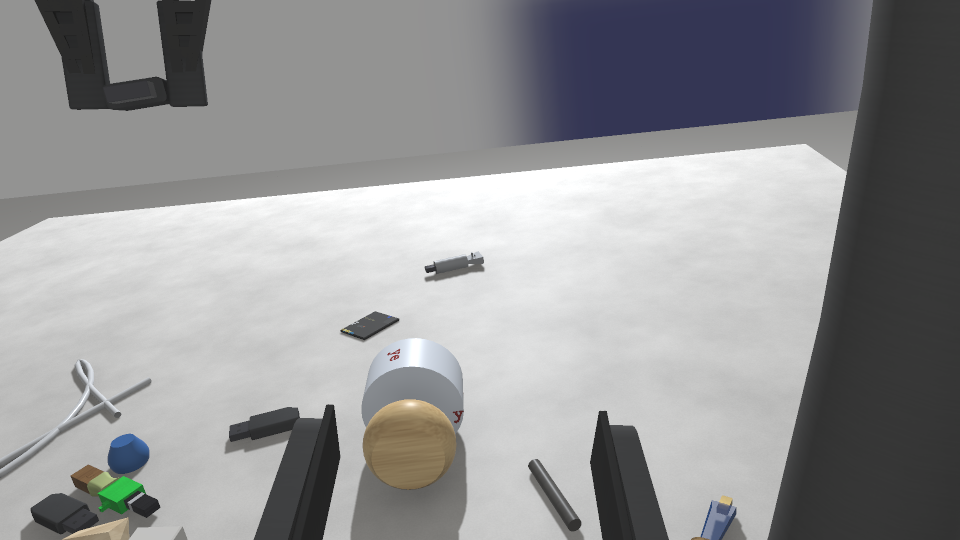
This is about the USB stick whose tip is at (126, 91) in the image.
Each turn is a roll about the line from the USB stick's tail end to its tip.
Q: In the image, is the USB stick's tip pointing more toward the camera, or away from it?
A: Toward
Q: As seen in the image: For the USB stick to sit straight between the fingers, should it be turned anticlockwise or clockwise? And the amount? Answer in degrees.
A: 8° clockwise
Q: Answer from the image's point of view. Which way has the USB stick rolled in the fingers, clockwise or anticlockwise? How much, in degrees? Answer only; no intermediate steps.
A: 8° anticlockwise
